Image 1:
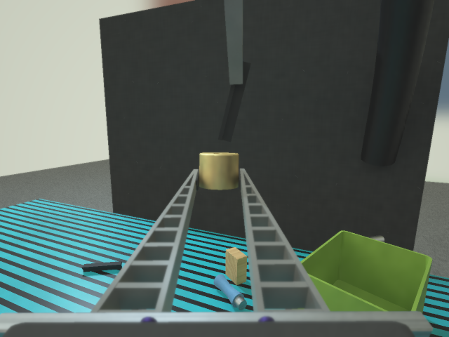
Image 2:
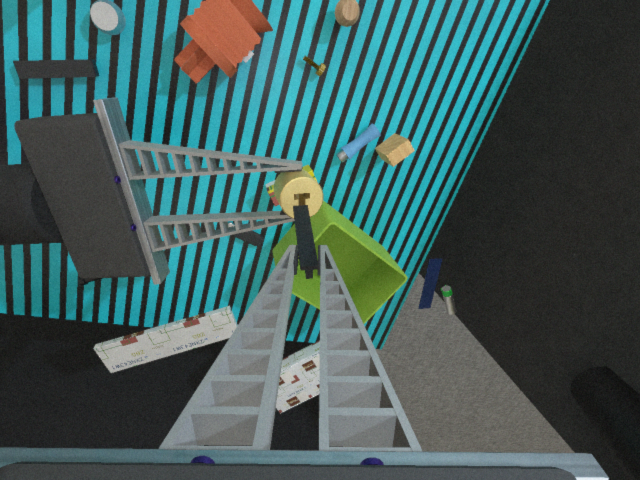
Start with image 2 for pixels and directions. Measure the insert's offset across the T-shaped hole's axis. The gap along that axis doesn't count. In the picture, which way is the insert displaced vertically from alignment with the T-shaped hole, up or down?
Down
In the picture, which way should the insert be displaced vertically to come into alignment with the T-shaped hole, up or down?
Up
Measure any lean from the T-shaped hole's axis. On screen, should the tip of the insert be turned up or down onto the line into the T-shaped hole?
down
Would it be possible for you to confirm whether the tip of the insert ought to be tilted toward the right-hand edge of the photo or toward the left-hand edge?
It ought to be tilted toward the left-hand edge.
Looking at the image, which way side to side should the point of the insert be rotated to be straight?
Left
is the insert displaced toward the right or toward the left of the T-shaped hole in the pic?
toward the left
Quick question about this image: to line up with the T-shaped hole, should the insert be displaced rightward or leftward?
It should be displaced rightward.
